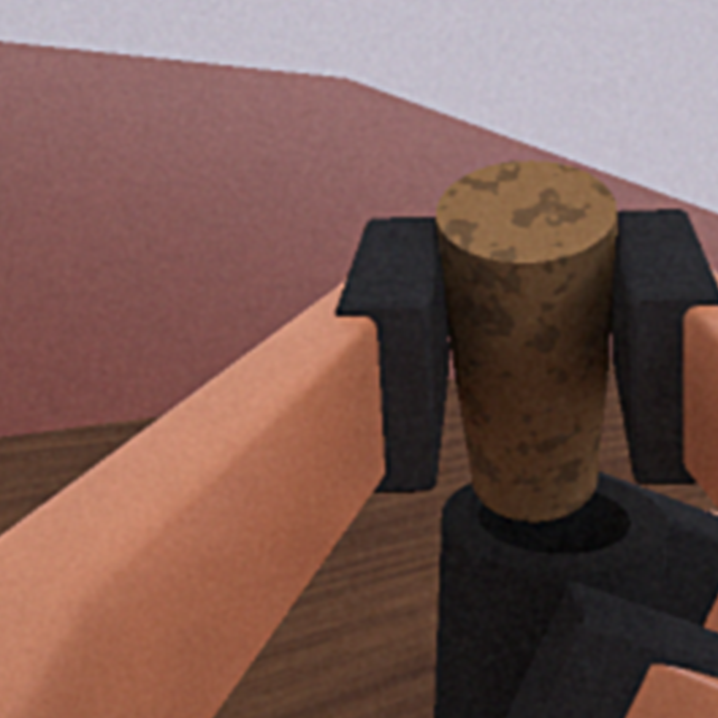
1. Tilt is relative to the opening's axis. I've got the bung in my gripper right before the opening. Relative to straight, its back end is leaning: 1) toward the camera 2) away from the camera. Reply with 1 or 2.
1

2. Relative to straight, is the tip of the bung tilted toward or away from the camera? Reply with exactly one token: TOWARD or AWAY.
AWAY

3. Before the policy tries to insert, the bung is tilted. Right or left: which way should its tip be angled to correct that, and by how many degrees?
Left, 3 degrees

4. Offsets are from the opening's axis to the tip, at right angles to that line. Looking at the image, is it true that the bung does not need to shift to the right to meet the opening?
No

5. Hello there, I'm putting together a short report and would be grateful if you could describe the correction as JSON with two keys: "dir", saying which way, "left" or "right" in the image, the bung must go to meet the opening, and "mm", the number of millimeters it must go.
{"dir": "right", "mm": 3}

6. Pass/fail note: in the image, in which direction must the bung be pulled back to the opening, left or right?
Right
